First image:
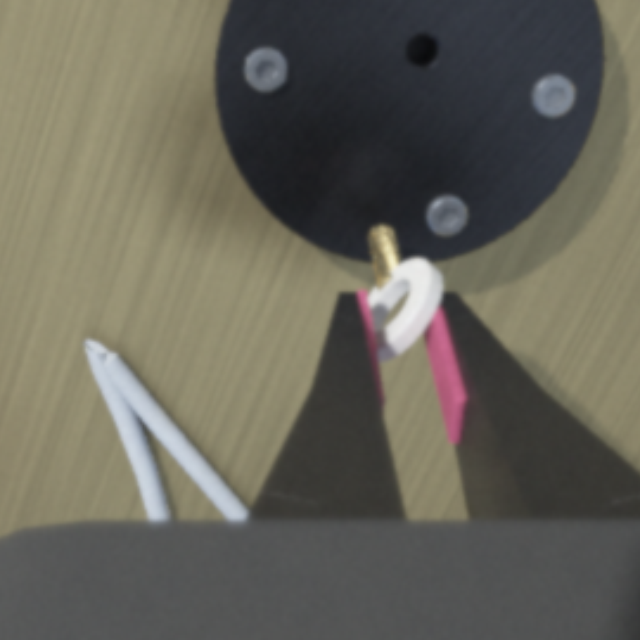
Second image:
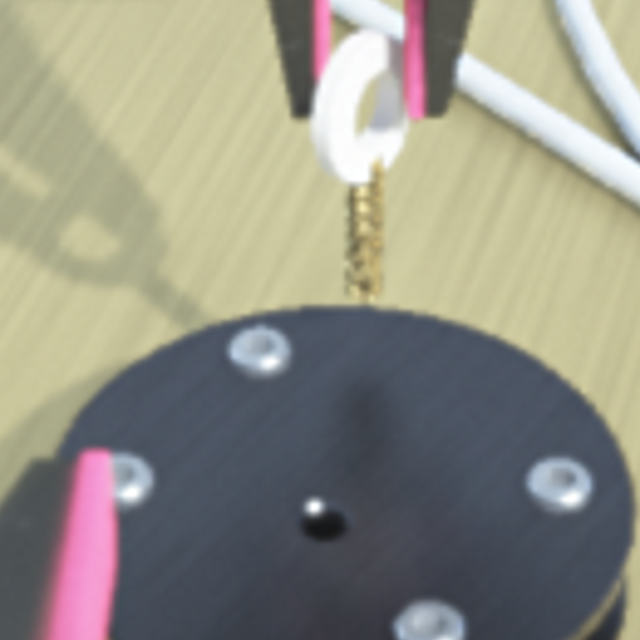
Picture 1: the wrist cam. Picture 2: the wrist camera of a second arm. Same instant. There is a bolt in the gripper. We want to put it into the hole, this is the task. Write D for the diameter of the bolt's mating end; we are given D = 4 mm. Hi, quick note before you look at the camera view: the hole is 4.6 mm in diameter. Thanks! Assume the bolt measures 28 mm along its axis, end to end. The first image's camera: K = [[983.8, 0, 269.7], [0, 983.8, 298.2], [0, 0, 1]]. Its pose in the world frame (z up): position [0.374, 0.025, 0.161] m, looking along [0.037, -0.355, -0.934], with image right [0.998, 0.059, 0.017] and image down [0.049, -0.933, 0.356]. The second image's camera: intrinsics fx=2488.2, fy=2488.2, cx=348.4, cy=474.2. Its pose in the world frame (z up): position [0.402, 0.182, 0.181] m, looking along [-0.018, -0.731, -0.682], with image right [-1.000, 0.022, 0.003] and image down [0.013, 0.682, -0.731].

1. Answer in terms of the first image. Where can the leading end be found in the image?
[381, 236]
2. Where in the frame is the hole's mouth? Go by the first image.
[423, 51]
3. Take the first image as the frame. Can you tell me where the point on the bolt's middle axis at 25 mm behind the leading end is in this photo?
[400, 327]
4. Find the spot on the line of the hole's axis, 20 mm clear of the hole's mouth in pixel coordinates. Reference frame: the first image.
[448, 70]
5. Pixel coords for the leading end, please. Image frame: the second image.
[363, 293]
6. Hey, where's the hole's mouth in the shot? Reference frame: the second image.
[324, 521]
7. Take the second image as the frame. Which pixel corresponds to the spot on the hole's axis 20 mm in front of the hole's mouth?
[323, 364]
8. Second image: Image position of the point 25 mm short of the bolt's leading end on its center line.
[365, 67]
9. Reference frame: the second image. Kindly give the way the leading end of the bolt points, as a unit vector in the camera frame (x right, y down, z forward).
[0.00, 0.84, 0.54]
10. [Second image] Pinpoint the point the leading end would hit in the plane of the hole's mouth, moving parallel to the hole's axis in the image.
[363, 344]
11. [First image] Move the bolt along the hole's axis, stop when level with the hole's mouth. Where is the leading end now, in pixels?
[376, 223]
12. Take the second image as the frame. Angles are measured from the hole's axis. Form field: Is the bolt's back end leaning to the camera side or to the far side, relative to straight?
The back end leans 11° to the far side.
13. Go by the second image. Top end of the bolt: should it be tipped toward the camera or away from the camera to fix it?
toward
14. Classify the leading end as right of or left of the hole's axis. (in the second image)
right
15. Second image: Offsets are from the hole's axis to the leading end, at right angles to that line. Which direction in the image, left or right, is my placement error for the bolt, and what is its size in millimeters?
Right, 4 mm
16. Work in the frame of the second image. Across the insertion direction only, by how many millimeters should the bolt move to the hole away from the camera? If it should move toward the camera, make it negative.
-27 mm
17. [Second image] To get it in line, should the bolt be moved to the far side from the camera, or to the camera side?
To the camera side, 27 mm.
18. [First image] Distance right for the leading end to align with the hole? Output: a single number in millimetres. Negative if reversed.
6
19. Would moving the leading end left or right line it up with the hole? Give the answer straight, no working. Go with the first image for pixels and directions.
right
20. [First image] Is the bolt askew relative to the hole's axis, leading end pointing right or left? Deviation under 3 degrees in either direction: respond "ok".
ok
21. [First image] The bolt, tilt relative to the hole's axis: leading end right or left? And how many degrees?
right, 1 degree
